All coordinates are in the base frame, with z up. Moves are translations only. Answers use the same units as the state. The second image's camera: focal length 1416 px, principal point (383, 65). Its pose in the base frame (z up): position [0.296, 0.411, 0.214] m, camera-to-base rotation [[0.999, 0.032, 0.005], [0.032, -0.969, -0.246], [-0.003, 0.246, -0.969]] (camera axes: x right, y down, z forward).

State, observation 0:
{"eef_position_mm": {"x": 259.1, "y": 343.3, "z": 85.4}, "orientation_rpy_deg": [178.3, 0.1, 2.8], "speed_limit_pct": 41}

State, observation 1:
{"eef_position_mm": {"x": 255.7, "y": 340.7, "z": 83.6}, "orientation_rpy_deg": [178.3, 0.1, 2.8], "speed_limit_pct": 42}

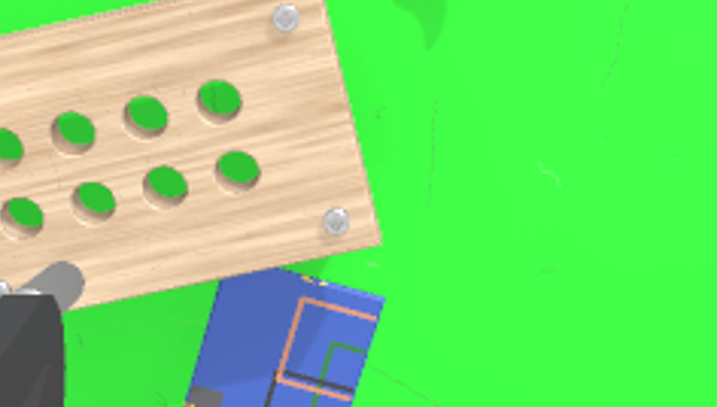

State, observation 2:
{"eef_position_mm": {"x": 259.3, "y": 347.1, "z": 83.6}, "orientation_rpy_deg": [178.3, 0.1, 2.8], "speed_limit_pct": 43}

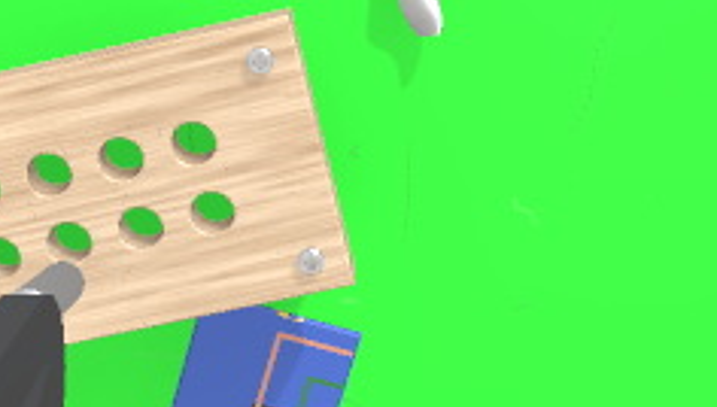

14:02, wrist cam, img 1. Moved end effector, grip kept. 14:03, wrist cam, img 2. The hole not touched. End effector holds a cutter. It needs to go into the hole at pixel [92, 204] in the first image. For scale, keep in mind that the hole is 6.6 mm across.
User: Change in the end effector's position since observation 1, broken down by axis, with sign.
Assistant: {"x": 3.6, "y": 6.4, "z": 0.0}

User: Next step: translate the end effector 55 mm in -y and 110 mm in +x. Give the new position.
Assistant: {"x": 369.3, "y": 292.1, "z": 83.6}
